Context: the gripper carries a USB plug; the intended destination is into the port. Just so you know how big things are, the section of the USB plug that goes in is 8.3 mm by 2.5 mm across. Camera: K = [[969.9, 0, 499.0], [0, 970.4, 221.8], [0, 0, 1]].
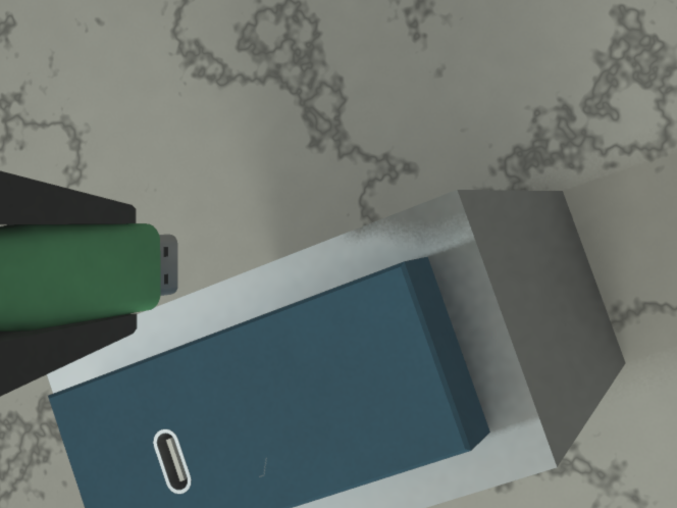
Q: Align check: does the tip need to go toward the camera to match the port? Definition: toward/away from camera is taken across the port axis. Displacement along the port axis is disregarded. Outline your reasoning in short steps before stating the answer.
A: Tip at (170, 264), port at (172, 461)
Gap along the axis ≈ 11.5 mm
Pushed straight in, it lands at (214, 258)
Its miss has a component of 97.0 px toward the camera
Scale that way ≈ 5.92 px/mm
Offset = 97.0 / 5.92 = 16.4 mm
Answer: no
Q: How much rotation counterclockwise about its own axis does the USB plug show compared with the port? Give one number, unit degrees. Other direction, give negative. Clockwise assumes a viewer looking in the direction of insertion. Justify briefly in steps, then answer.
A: Across its tip, its midline runs from (170, 234) to (170, 294)
Matched to the port, that would run from (161, 236) to (179, 292)
So it's rolled about 20° clockwise
Answer: -20
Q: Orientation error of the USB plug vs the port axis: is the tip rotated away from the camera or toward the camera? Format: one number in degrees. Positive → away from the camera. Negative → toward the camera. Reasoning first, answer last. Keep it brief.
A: Tip at (170, 264)
30 mm back along its center line: (23, 277)
If it were straight, that would be at (11, 284)
The difference has a component of 13.1 px toward the camera
At about 7.98 px/mm, that's 13.1 / 7.98 = 1.6 mm
Its back end leans asin(1.6 / 30) = 3° that way, so its tip points away from the camera
Answer: 3
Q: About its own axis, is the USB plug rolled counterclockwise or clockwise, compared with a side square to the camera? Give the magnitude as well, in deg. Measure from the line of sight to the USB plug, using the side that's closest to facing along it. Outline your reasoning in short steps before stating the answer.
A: Across its tip, its midline runs from (170, 234) to (170, 294)
Square to the camera, that would run from (167, 234) to (172, 294)
So it's rolled about 5° clockwise
Answer: clockwise, 5°
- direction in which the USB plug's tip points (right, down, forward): [0.19, 0.00, 0.98]
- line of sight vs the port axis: 35°
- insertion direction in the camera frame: [0.24, -0.03, 0.97]
